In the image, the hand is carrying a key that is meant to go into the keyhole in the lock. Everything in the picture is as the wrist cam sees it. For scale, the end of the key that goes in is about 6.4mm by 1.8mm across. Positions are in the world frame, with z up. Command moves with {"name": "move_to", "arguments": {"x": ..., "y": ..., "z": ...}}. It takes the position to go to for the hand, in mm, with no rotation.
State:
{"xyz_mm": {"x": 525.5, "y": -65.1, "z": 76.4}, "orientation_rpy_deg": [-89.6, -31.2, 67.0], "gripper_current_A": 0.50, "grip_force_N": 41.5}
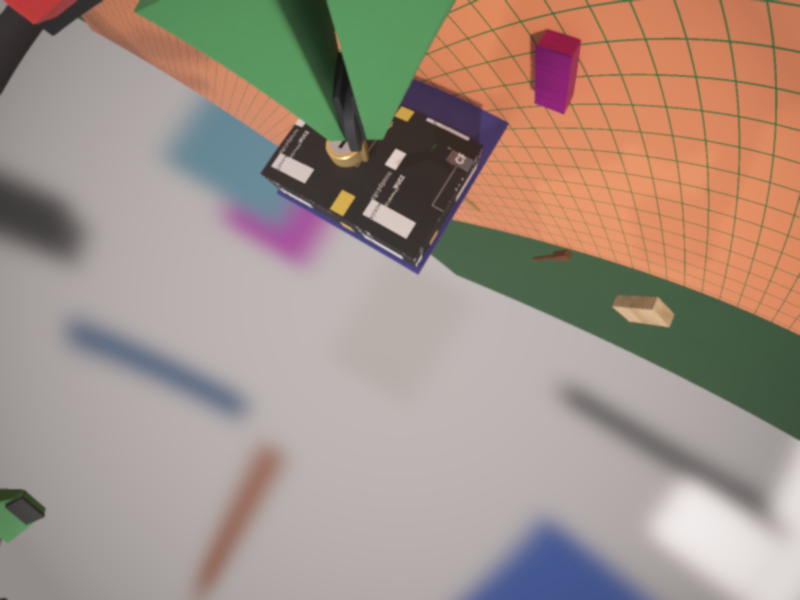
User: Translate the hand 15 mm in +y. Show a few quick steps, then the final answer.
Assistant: Now at {"x": 525.5, "y": -65.1, "z": 76.4}
Move by {"x": 0.0, "y": 15.0, "z": 0.0}
x: 525.5 + 0.0 = 525.5
y: -65.1 + 15.0 = -50.1
z: 76.4 + 0.0 = 76.4
Answer: {"name": "move_to", "arguments": {"x": 525.5, "y": -50.1, "z": 76.4}}
